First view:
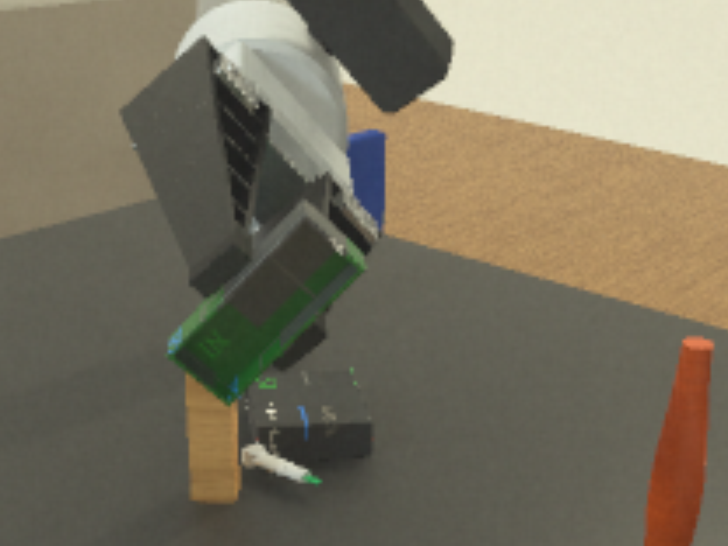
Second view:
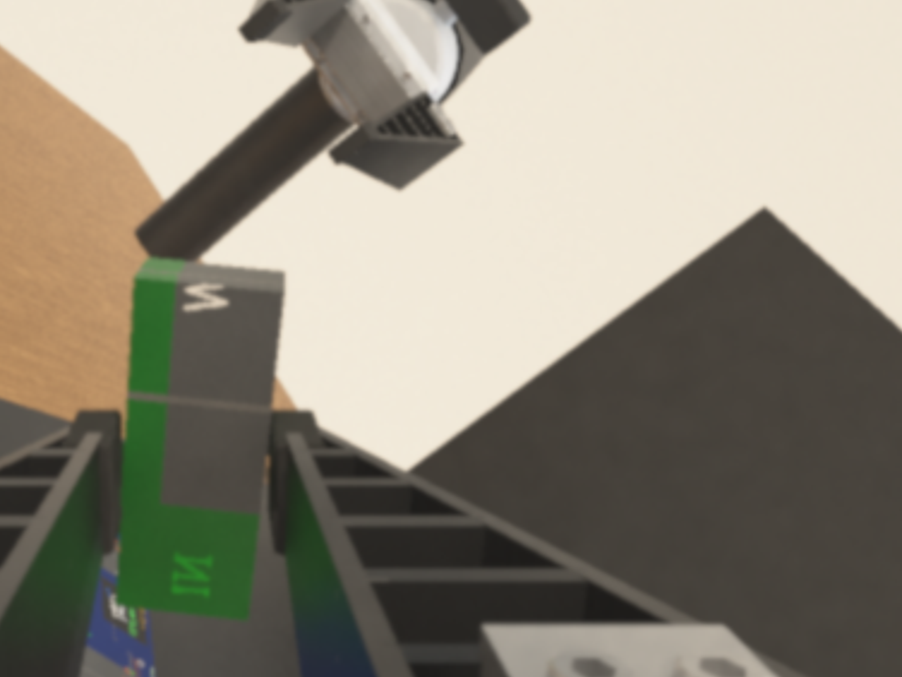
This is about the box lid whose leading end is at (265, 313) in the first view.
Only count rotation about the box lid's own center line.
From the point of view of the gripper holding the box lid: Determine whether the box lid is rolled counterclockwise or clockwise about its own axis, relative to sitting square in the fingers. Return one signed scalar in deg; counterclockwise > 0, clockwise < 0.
-5
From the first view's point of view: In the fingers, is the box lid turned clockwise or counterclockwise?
counterclockwise
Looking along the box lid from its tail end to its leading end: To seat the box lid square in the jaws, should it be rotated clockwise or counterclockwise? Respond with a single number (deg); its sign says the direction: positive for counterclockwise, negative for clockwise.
5
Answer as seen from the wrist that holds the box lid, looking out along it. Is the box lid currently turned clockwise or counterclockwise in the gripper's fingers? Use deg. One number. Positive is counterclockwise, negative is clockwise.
-5
